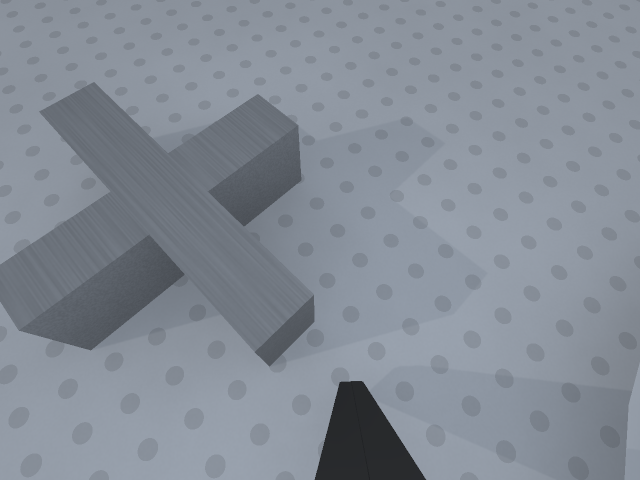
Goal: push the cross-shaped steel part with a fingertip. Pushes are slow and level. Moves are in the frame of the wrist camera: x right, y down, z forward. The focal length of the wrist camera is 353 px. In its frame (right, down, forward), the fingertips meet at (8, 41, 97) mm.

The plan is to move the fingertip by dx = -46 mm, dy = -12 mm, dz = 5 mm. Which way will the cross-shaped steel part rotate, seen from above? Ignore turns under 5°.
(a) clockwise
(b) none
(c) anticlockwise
a

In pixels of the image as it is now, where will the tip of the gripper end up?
(188, 341)

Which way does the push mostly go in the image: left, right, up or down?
left

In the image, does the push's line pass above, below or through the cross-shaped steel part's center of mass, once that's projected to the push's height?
Below it

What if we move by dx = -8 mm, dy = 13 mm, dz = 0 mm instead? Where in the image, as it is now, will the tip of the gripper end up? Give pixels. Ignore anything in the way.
(323, 436)

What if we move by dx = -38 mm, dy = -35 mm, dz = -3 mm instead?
(209, 262)

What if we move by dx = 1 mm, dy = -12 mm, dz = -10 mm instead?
(359, 358)

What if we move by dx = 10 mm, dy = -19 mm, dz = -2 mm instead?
(386, 323)
